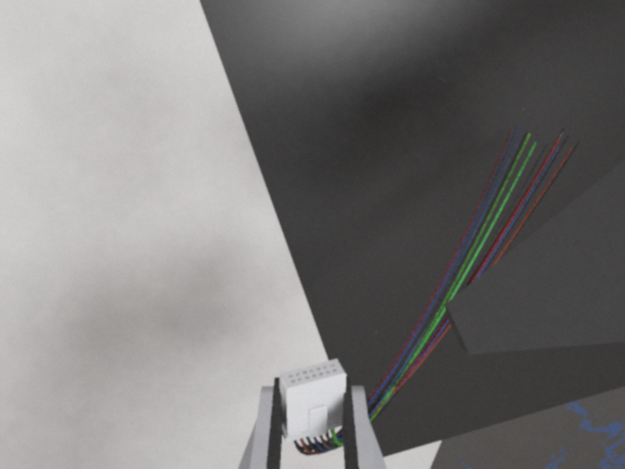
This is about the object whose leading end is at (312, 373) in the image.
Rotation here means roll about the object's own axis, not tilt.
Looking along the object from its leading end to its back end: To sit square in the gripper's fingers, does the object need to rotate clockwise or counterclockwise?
Clockwise

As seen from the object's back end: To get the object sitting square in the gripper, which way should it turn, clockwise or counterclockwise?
Counterclockwise

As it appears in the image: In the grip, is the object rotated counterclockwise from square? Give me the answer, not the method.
Yes
